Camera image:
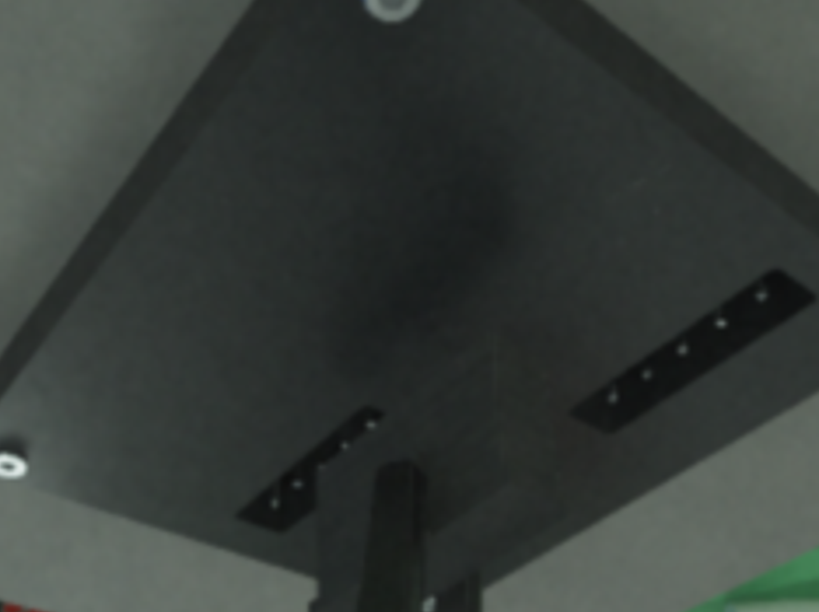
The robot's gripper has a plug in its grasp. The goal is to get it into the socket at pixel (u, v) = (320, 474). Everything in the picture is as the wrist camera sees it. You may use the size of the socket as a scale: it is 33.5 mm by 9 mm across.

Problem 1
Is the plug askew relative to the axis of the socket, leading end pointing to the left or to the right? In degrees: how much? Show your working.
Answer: Leading end at (422, 418)
20 mm back along its center line: (432, 565)
If it were straight, that would be at (432, 565)
The difference has a component of 0.0 px to the left
At about 9.12 px/mm, that's 0.0 / 9.12 = 0.0 mm
Its back end leans asin(0.0 / 20) = 0° that way
=> 0°
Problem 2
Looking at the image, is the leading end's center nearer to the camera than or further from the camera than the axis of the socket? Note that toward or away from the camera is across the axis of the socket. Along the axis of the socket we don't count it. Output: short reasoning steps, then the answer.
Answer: Leading end at (422, 418), socket at (320, 474)
Gap along the axis ≈ 9.1 mm
Pushed straight in, it lands at (418, 359)
Its miss has a component of 112.2 px nearer to the camera
Scale that way ≈ 4.57 px/mm
Offset = 112.2 / 4.57 = 24.6 mm
=> Nearer
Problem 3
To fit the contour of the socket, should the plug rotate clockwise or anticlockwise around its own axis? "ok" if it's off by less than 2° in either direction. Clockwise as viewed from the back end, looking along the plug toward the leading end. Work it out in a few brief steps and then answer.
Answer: Across its leading end, its midline runs from (394, 406) to (449, 431)
Matched to the socket, that would run from (394, 406) to (449, 431)
So it's rolled about 0°
=> ok
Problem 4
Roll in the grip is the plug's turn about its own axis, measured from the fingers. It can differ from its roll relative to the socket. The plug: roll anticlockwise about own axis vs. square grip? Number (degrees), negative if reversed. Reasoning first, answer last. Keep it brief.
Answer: Across its leading end, its midline runs from (394, 406) to (449, 431)
Square in the fingers, that would run from (409, 398) to (435, 438)
So it's rolled about 29° anticlockwise
=> 29
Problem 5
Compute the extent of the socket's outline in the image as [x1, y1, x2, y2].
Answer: [231, 403, 419, 534]
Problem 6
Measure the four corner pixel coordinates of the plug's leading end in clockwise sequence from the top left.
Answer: (313, 471), (489, 328), (546, 359), (367, 492)
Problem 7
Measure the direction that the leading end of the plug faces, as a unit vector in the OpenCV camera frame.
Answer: [-0.05, -0.86, 0.51]
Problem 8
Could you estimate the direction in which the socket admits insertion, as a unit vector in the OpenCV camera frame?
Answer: [-0.05, -0.86, 0.51]
